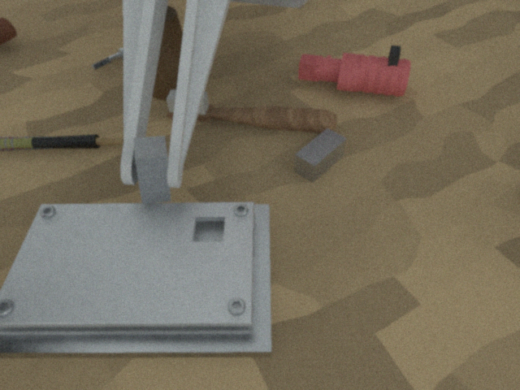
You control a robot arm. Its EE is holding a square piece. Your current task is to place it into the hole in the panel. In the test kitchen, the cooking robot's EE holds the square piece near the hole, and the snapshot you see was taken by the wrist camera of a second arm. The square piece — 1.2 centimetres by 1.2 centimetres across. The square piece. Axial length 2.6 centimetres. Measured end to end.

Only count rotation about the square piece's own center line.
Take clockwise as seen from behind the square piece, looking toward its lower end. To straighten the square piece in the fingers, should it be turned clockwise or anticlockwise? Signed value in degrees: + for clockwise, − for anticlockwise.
14

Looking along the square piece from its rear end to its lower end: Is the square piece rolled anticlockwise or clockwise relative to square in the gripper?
anticlockwise

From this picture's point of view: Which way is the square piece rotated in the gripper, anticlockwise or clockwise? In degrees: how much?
anticlockwise, 14°

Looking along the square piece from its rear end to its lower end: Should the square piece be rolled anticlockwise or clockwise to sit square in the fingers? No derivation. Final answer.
clockwise
